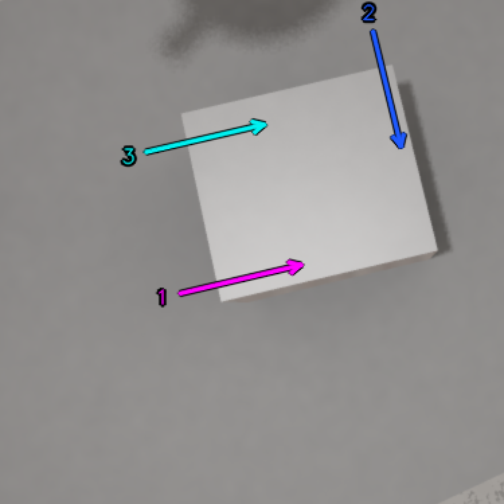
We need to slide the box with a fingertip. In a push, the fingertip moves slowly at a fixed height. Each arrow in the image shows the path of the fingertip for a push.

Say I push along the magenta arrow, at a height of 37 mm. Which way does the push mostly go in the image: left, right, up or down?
right

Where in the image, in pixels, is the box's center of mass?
(314, 192)

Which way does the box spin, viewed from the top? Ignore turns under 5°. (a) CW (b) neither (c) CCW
c
